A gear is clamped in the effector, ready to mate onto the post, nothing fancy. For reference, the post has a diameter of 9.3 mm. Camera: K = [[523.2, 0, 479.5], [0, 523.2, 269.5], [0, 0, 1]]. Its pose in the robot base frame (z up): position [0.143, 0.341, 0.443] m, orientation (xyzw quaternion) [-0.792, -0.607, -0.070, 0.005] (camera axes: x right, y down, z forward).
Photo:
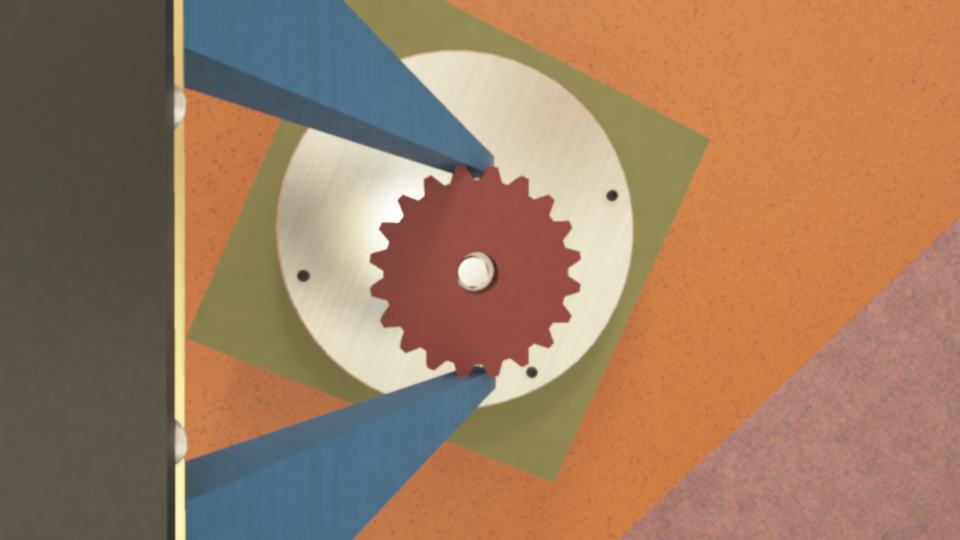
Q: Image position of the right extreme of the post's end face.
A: (486, 272)
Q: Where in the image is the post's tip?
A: (472, 272)
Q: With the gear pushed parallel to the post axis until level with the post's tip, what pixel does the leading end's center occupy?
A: (473, 270)
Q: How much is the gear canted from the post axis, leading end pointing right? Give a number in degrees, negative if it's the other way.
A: 0
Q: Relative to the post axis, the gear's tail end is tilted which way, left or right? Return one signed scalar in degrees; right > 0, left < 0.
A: 0
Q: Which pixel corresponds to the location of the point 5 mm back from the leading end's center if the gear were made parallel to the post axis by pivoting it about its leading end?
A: (475, 272)
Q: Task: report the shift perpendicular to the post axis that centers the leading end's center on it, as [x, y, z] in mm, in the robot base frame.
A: [0.3, -0.4, 0.0]
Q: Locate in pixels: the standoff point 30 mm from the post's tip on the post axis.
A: (486, 283)
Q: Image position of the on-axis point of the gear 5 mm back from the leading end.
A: (475, 272)
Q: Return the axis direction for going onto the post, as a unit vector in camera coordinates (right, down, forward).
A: [-0.12, -0.08, 0.99]
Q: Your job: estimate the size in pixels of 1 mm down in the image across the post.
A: 3.6
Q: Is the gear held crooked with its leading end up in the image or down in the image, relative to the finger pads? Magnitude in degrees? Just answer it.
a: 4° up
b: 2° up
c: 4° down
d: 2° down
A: a
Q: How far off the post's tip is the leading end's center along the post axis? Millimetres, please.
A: Hard to tell from nearly end-on: probably 0 to 4 mm. A side view would help.
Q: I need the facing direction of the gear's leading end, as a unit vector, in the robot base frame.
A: [0.00, 0.00, -1.00]
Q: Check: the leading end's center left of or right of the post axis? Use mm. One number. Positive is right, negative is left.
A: 0.3
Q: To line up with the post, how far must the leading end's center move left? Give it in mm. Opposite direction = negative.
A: 0.3
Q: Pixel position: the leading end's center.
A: (473, 270)
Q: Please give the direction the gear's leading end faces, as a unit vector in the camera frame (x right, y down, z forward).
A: [-0.12, -0.07, 0.99]
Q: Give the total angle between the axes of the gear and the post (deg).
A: 0
